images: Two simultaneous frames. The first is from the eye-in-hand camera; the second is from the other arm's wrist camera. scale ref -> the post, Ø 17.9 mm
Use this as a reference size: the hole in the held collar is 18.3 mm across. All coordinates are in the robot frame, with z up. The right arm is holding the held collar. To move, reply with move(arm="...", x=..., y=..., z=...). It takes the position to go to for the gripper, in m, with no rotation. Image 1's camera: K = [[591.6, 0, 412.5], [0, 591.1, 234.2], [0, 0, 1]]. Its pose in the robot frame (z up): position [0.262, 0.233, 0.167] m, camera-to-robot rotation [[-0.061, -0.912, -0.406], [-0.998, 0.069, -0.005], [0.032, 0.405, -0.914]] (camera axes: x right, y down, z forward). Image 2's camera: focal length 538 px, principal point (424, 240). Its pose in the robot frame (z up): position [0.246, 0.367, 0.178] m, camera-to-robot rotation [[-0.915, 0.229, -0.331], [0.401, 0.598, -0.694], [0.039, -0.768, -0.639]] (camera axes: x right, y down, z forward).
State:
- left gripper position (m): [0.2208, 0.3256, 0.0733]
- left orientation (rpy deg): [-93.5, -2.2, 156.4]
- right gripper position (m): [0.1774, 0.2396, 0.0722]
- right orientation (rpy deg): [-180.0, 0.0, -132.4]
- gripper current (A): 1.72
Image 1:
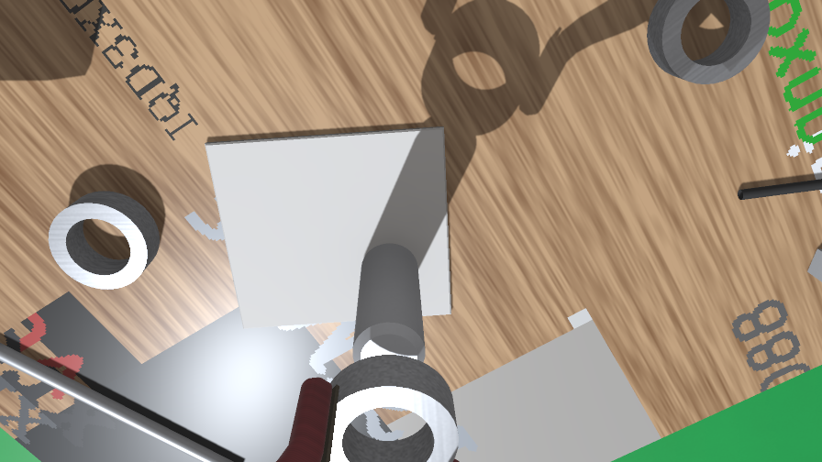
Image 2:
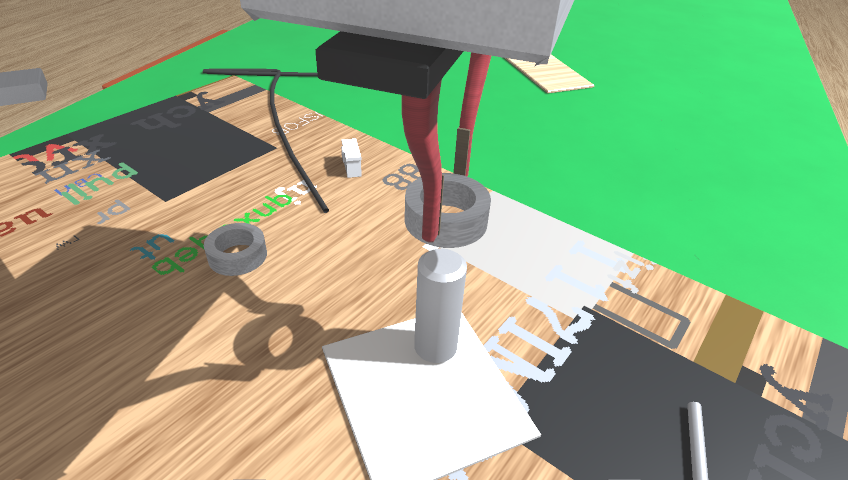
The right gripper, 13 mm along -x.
move(arm="right", x=0.1644, y=0.2396, z=0.0722)

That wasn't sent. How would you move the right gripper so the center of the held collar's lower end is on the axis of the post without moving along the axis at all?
move(arm="right", x=0.1774, y=0.2396, z=0.0722)

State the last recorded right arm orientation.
[-180.0, 0.0, -132.4]
